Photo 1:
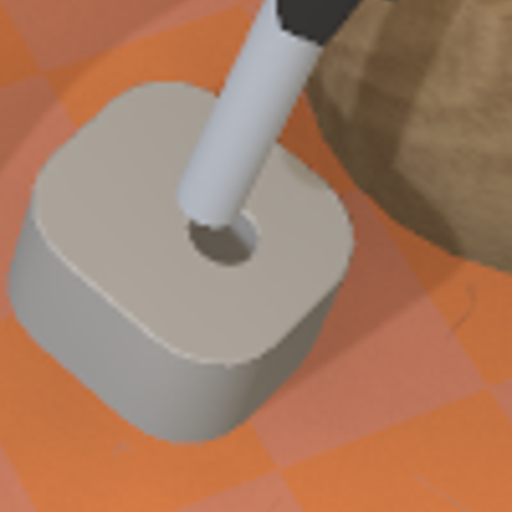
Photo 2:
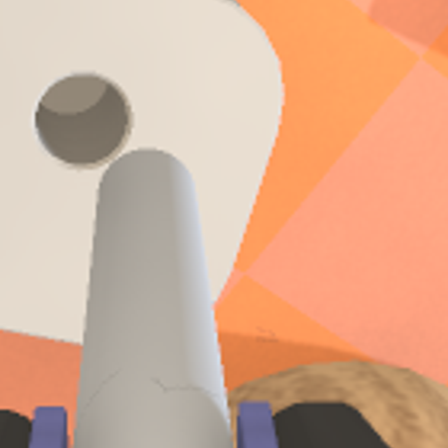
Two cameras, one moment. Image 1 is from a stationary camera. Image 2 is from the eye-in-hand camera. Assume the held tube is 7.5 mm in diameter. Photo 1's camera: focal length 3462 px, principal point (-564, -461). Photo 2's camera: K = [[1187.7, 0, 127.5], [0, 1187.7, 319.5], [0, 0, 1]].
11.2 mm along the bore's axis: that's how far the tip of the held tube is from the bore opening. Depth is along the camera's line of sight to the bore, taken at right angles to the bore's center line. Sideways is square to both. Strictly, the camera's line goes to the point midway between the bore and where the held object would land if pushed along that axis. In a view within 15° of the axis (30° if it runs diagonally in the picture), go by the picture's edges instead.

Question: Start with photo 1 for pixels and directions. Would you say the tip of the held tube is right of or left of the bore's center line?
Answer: Left
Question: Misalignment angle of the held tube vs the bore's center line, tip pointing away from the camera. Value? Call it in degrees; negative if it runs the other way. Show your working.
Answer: Tip at (208, 199)
20 mm back along its center line: (259, 94)
If it were straight, that would be at (243, 106)
The difference has a component of 18.2 px away from the camera
At about 7.58 px/mm, that's 18.2 / 7.58 = 2.4 mm
Its tail end leans asin(2.4 / 20) = 7° that way, so its tip points toward the camera
So: -7
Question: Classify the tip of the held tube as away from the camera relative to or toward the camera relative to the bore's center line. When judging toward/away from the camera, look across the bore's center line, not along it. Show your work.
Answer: Photo 1: tip at (208, 199), bore at (224, 232)
Photo 2: tip at (146, 196), bore at (82, 121)
Let g be the gap along the axis, d the offset away from photo 1's camera, and s the offset to the right in photo 1
s ≈ -3.0 mm
In photo 1 it looks 2.8 mm out along the axis: 0.53 g + 0.85 d + 0.01 s = 2.8
In photo 2 it looks 3.2 mm across the axis (right is positive): -0.99 d + 0.15 s = 3.2
Solving: g = 11.3 mm, d = -3.7 mm
So: Toward
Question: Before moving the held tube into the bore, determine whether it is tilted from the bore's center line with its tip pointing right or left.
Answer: Left
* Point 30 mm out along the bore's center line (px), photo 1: (278, 96)
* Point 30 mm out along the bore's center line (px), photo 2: (122, 265)
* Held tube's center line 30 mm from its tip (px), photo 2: (151, 371)
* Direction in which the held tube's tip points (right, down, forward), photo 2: [0.01, -0.41, 0.91]
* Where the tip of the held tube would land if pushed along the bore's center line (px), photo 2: (129, 150)
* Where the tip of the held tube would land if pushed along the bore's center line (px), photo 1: (189, 247)
